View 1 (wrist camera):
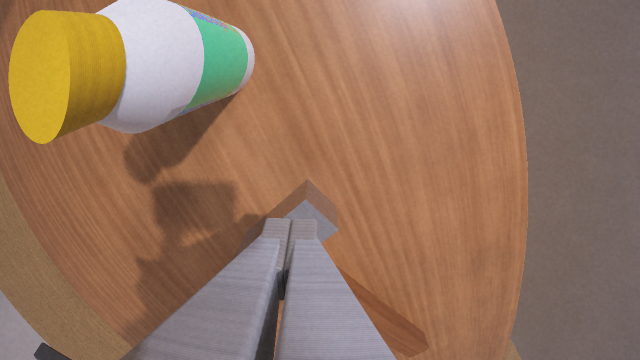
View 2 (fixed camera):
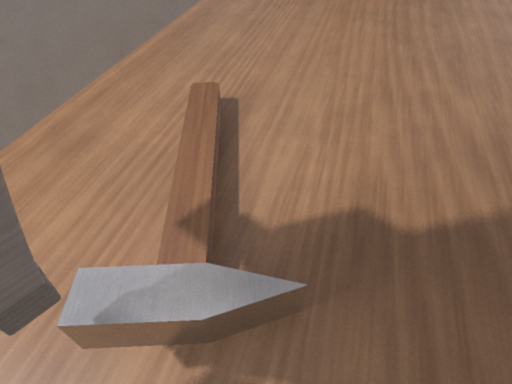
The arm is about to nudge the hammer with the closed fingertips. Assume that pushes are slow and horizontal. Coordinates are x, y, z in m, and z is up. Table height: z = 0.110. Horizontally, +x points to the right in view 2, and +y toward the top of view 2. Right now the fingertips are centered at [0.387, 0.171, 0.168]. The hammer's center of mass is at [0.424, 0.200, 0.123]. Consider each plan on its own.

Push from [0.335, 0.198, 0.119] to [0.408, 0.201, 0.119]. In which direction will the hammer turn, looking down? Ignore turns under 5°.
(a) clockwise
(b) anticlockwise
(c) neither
c

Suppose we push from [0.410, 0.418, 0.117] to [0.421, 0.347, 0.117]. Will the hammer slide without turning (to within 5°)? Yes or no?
Yes

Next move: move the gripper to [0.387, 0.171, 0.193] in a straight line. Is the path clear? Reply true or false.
true

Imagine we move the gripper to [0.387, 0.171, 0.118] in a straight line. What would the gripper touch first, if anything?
The hammer

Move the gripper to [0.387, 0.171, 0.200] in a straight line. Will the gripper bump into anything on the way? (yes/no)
no

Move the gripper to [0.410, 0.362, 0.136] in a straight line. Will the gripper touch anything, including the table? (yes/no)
no
